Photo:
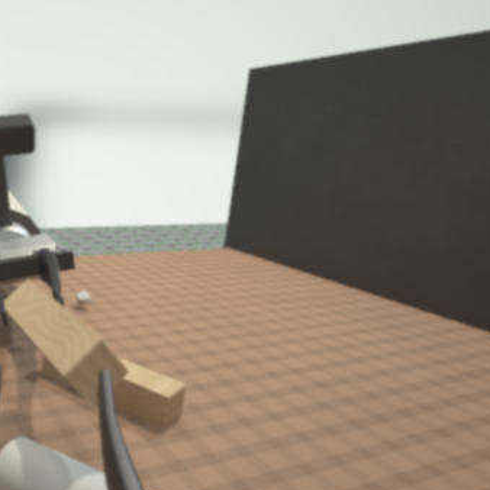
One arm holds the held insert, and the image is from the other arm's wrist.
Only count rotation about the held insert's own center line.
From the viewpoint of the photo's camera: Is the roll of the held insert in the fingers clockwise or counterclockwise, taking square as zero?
Counterclockwise
